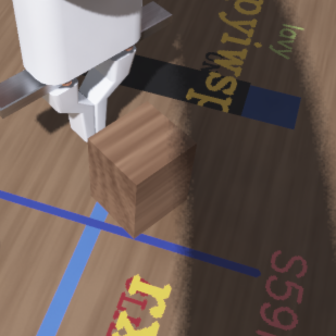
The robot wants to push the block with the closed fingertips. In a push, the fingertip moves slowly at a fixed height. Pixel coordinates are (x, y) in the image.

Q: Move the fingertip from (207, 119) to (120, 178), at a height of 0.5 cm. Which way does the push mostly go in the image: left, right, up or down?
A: left

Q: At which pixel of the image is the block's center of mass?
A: (140, 170)

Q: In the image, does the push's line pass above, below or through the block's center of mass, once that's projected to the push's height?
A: Above it

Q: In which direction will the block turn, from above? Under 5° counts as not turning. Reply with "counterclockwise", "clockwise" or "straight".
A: counterclockwise
